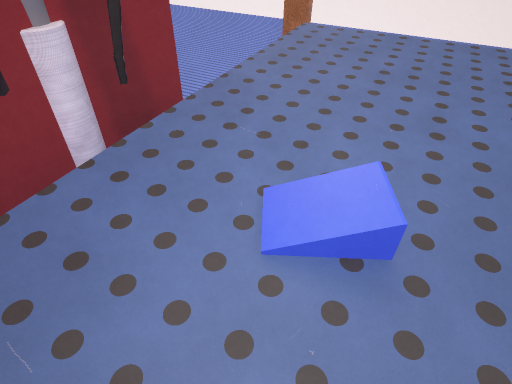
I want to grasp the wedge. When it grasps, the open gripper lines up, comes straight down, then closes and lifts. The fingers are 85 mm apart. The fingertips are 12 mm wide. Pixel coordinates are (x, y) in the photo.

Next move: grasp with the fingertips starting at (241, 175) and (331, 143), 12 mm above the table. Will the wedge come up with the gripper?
No

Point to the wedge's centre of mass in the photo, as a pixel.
(339, 211)
